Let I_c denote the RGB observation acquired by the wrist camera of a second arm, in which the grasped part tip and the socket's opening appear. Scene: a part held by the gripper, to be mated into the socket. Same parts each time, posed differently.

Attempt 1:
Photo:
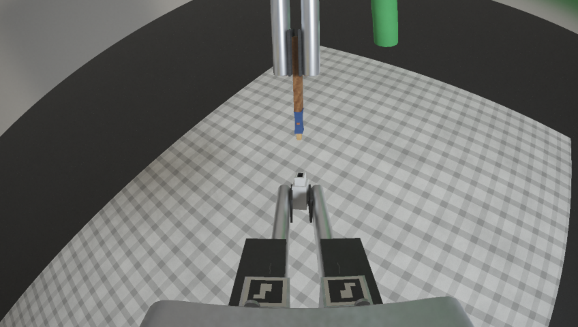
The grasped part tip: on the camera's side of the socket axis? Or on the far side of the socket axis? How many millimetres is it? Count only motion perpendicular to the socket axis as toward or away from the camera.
0.0 mm
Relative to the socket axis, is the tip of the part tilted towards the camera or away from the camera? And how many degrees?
0°
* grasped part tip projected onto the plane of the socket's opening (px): [300, 174]

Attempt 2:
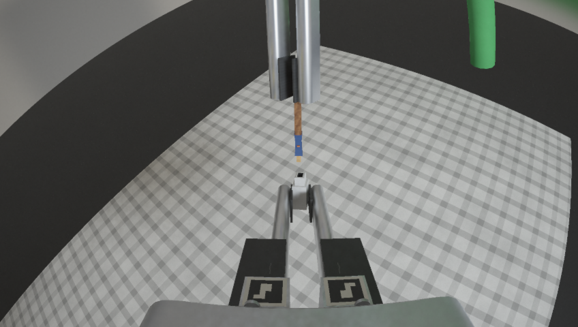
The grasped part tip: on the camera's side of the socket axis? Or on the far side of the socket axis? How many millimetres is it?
far side, 1.8 mm
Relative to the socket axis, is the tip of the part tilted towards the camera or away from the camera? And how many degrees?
towards, 4°
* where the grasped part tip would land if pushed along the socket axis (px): [299, 173]

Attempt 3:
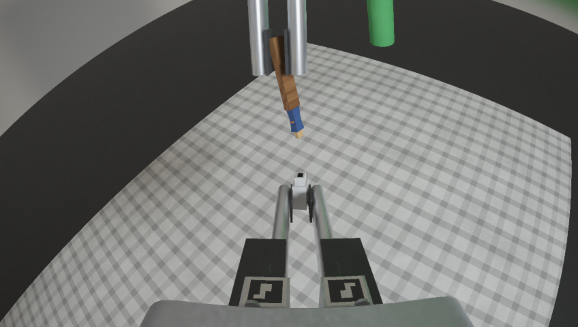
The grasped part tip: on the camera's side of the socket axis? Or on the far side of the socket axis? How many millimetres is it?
0.0 mm
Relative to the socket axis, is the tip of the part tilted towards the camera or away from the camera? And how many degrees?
towards, 1°
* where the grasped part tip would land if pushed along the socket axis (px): [300, 174]

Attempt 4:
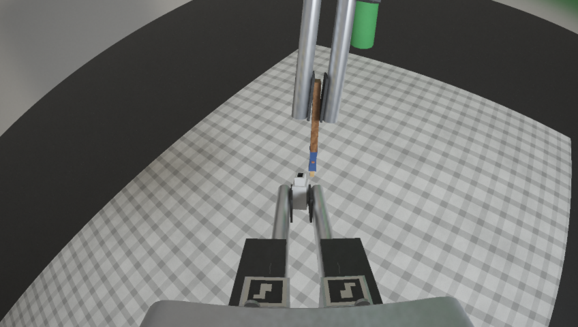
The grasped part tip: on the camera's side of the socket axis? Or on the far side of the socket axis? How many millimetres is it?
camera's side, 1.1 mm
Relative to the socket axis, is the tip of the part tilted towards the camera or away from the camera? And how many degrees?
away, 1°
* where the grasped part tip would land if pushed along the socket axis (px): [312, 175]

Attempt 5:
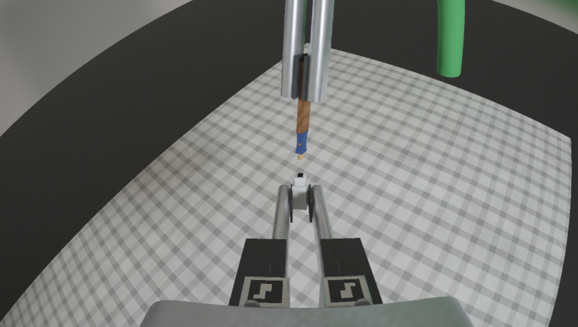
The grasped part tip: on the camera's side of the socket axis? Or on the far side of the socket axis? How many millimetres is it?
far side, 2.0 mm
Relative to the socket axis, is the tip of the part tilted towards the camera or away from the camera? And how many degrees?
towards, 1°
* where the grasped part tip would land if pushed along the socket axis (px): [300, 173]

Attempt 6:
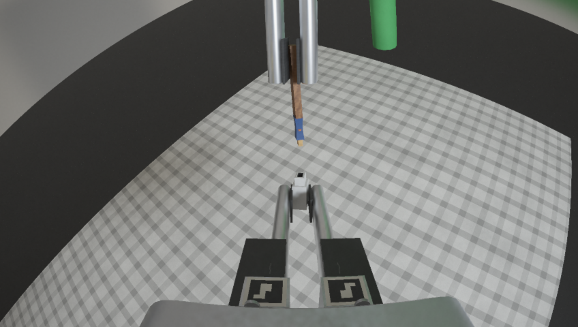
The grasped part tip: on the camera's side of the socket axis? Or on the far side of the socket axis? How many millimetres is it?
far side, 1.9 mm
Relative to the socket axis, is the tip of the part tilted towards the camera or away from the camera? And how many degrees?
towards, 1°
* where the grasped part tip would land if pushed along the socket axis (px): [300, 173]
